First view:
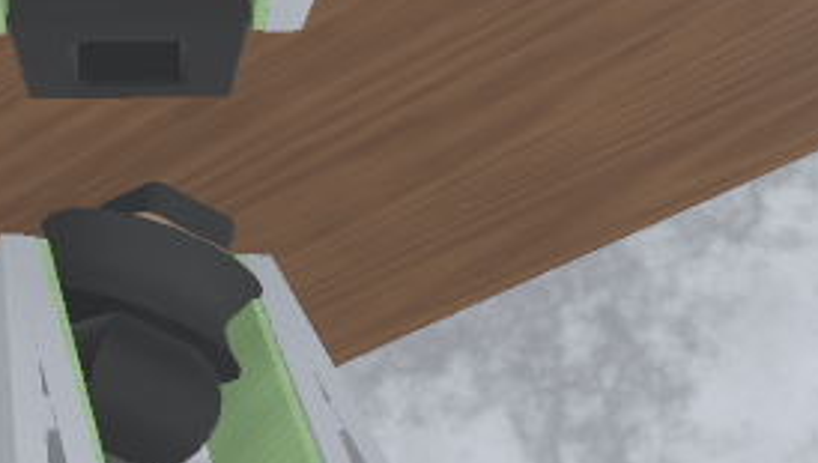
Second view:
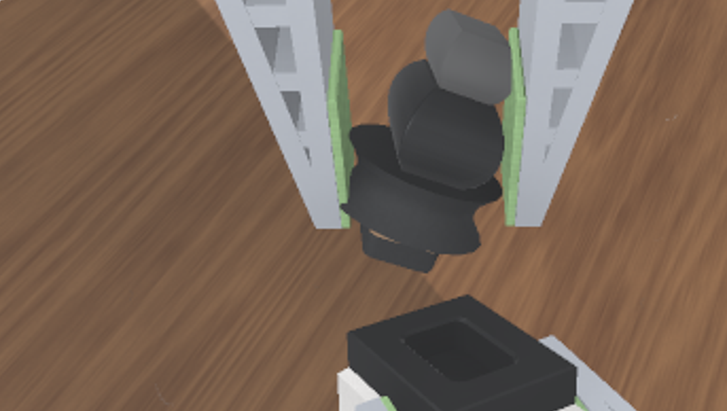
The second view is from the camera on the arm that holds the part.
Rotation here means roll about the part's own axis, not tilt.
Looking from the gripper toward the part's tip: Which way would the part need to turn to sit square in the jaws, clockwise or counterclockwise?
clockwise
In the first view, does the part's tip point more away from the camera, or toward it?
away
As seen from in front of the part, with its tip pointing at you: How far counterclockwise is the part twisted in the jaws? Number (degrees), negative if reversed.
-7
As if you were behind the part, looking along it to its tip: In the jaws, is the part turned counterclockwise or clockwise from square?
counterclockwise
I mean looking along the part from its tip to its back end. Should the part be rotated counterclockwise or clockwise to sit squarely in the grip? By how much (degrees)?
7° counterclockwise
